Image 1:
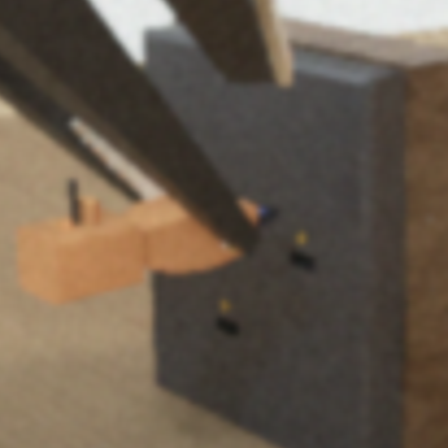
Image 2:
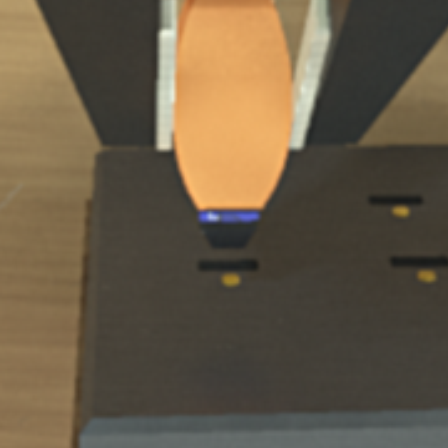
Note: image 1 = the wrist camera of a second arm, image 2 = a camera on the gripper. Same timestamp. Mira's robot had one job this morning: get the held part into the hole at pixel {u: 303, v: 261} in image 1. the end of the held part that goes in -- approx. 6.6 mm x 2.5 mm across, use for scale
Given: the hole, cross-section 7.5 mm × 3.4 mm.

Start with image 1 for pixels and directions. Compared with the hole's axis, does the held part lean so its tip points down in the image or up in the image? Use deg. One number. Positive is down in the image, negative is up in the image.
0

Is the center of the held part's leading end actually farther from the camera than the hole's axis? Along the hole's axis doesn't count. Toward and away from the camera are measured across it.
No

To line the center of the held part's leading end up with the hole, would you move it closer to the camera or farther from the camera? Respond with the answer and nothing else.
Farther

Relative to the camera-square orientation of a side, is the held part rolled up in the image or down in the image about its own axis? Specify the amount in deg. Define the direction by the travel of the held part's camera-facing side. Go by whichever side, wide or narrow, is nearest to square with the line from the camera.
Can't tell exactly from this view: probably between 11 degrees down and 58 degrees down. A closer look or another angle would help.

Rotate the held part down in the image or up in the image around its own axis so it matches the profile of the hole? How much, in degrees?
0 degrees

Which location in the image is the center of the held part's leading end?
(271, 210)

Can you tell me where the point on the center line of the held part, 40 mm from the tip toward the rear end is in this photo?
(73, 257)

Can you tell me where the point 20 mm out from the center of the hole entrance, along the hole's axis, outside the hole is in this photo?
(215, 285)

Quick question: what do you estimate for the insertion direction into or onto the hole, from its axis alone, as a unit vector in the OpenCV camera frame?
[0.68, -0.18, 0.71]

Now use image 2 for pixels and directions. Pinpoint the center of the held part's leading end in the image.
(228, 246)

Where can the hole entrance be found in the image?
(228, 265)

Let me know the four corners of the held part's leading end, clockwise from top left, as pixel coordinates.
(211, 244), (244, 243), (244, 248), (212, 249)

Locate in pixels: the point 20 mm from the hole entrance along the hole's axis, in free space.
(229, 112)

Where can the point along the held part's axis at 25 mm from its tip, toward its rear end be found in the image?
(230, 36)

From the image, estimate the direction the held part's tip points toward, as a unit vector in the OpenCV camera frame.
[-0.01, 0.90, 0.43]

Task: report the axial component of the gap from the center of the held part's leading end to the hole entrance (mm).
8 mm

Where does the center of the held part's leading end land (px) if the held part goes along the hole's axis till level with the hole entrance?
(227, 307)

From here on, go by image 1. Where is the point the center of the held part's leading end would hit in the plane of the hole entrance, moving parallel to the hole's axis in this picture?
(305, 203)
